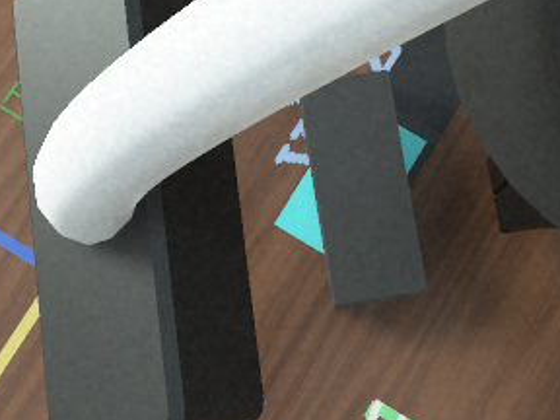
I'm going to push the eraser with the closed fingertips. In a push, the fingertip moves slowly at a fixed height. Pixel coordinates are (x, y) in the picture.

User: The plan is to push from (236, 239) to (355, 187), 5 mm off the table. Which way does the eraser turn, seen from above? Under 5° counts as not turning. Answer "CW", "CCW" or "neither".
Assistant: neither

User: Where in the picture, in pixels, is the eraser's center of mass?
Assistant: (360, 189)
